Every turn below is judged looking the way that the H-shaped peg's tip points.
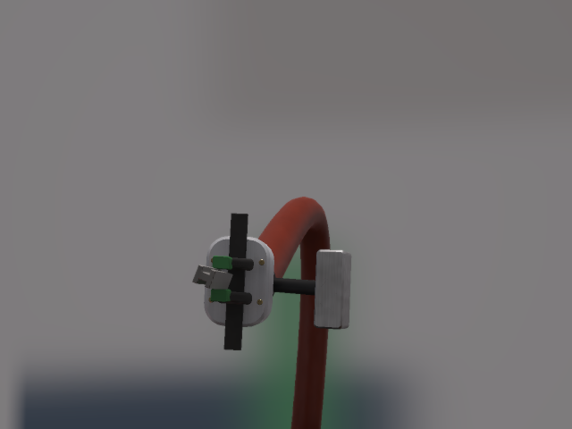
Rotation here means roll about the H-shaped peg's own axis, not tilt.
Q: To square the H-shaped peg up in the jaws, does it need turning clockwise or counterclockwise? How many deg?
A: clockwise, 18°
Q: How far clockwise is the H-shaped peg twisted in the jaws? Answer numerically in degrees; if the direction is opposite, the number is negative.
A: -18
